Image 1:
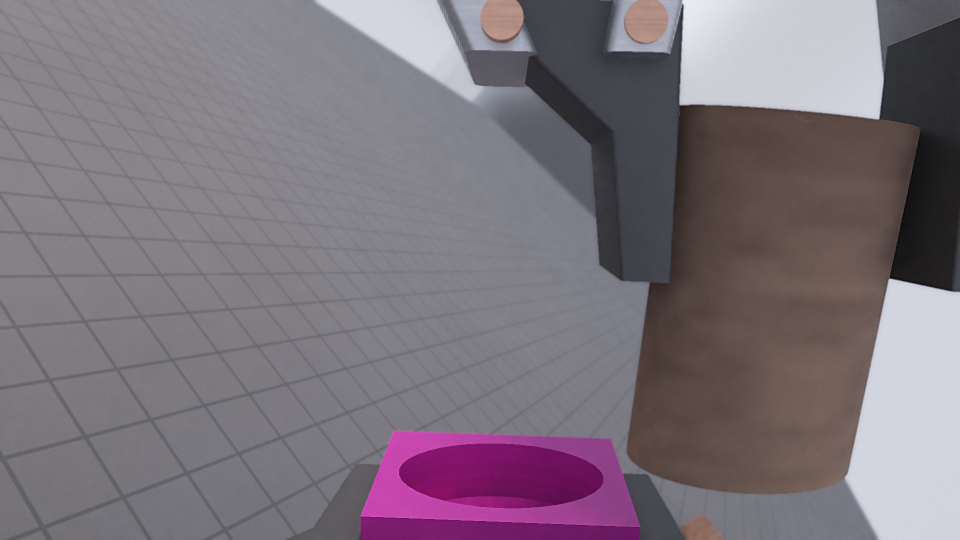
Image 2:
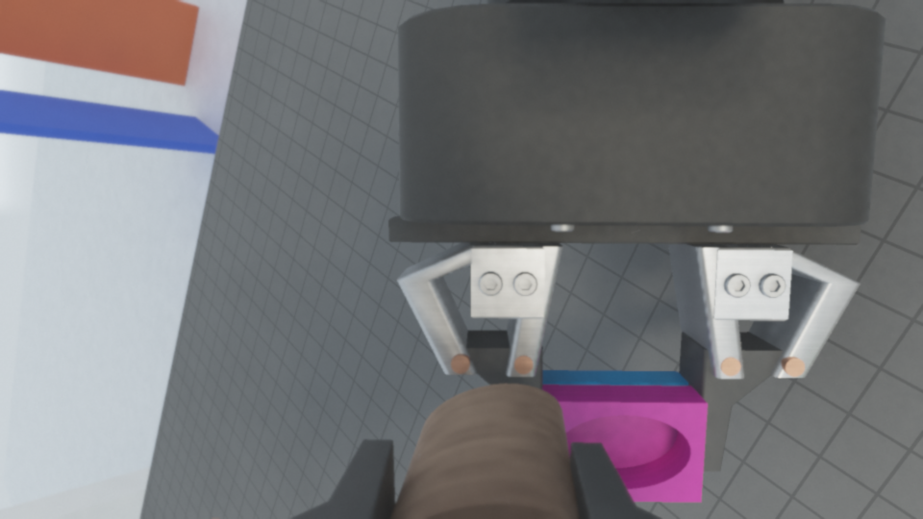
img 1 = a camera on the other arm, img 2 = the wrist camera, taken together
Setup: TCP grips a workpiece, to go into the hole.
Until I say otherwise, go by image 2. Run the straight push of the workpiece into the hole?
Not yet. Tilt the workpiece's back end 4° right, pivoting on its leading end. Turn it 16° clockwise, as seen from its back end. Shift the workpiece 27.6 mm right and 19.9 mm away from the camera. Then guide it straight in.

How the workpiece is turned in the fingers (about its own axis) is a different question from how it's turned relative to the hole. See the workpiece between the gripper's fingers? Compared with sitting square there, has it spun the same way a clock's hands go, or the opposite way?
It has spun the opposite way to a clock's hands, by 16°.

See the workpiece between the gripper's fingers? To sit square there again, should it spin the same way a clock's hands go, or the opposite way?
It should spin the same way as a clock's hands, by 16°.
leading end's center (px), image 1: (738, 455)
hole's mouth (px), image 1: (500, 472)
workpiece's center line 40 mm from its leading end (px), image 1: (790, 157)
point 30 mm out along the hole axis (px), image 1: (505, 288)
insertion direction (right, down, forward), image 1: [-0.02, 0.98, 0.20]
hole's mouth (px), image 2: (623, 452)
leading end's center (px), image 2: (491, 425)
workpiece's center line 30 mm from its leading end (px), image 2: (482, 505)
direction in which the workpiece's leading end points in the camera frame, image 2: [0.08, -0.17, 0.98]
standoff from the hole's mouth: 10.4 mm
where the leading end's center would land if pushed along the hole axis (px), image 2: (490, 406)
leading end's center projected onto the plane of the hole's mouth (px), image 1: (730, 524)

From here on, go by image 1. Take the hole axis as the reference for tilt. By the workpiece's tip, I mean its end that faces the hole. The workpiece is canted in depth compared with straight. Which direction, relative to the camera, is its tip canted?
Toward the camera
